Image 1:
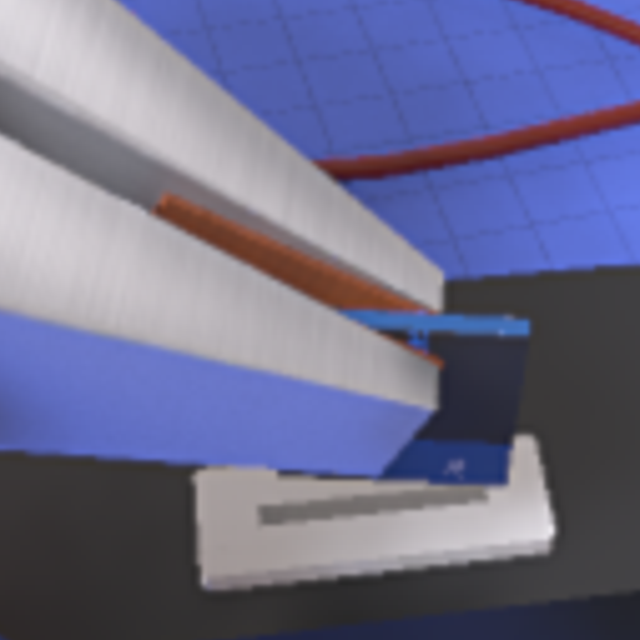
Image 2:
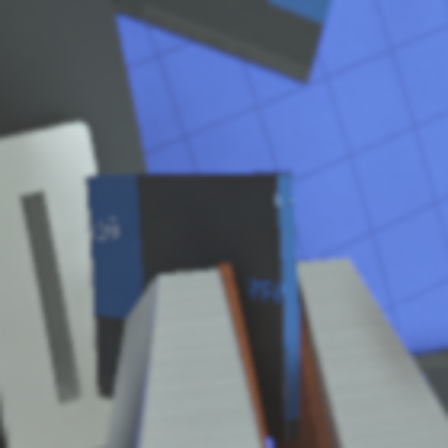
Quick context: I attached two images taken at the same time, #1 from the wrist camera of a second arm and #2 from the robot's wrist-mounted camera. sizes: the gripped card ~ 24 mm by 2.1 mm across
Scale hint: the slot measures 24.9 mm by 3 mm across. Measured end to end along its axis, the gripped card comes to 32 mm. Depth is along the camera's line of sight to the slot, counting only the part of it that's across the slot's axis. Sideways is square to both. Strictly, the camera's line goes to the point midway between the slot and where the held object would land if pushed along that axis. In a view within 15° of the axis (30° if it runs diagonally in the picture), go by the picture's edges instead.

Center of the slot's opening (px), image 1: [374, 503]
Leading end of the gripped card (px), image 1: [394, 474]
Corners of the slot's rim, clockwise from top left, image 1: [257, 506], [485, 482], [488, 501], [259, 526]
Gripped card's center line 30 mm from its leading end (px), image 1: [401, 331]
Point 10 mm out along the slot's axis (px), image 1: [370, 441]
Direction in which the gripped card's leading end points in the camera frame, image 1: [-0.16, 0.51, 0.85]
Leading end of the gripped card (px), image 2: [99, 285]
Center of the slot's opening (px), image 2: [52, 299]
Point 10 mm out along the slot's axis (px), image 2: [78, 314]
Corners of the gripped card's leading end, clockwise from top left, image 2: [83, 175], [100, 174], [112, 393], [96, 396]
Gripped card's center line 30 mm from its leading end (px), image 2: [277, 306]
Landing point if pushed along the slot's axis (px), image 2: [77, 274]
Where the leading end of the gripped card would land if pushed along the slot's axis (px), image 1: [396, 524]

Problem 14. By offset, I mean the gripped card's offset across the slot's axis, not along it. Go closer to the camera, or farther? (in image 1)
Farther.

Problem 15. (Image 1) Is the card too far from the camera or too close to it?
Too close to the camera, by 3.2 mm.

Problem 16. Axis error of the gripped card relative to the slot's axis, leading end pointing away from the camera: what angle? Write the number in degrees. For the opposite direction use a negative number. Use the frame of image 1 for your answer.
16

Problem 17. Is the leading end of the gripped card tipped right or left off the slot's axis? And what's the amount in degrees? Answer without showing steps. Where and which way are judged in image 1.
Left, 2 deg

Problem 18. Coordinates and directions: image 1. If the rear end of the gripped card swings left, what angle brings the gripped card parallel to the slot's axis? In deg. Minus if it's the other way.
2

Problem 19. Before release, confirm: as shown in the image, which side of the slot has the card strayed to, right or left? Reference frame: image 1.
Right

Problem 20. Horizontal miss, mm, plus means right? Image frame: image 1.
2.3 mm

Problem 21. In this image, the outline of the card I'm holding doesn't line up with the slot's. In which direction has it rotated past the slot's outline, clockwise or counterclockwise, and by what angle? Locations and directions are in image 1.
Clockwise, 9°.

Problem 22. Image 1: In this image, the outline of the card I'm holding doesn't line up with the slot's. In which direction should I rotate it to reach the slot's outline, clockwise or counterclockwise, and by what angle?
Counterclockwise, 9°.
